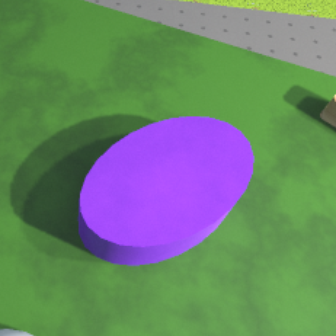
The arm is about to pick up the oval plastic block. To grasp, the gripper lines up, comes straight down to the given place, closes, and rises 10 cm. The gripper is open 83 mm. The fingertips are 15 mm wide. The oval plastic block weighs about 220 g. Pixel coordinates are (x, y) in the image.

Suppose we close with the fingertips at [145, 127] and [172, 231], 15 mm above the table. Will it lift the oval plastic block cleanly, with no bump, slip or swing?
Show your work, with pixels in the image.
Way in: a finger hits the oval plastic block at [188, 220].
Answer: No
